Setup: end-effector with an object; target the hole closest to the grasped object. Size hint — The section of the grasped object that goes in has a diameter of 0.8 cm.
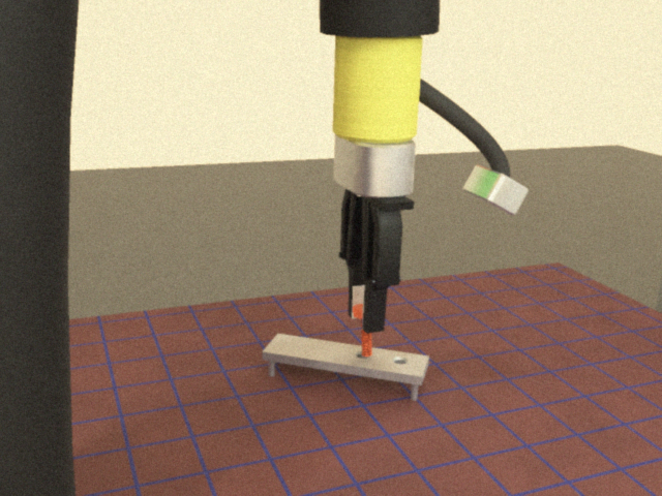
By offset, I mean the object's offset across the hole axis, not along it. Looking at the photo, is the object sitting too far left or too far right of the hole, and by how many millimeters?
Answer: Too far right, 3.3 mm
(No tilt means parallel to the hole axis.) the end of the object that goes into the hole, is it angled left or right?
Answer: right
